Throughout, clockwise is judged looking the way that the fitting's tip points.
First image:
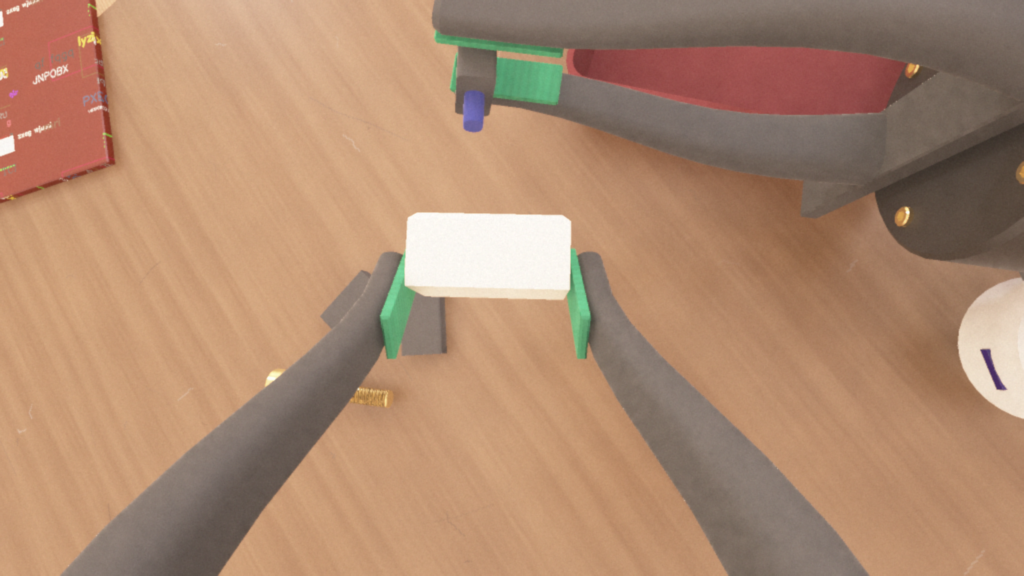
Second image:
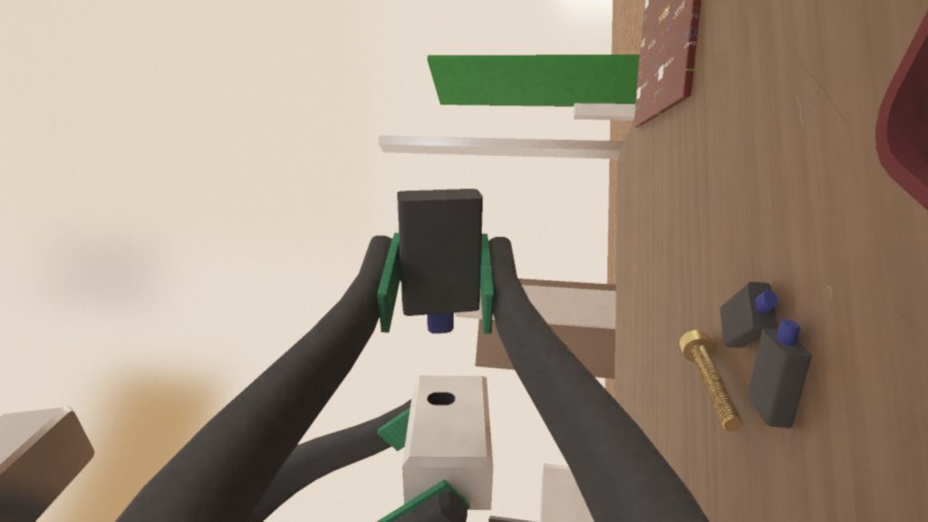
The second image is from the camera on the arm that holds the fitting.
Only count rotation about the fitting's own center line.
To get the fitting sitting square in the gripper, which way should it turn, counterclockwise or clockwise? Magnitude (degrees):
Clockwise, 10°
